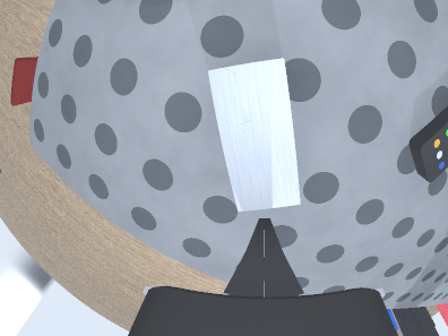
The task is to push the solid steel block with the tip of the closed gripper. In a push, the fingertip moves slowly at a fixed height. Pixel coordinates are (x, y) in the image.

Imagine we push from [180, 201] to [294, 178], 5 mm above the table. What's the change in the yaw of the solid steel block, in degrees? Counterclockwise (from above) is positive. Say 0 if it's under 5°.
45
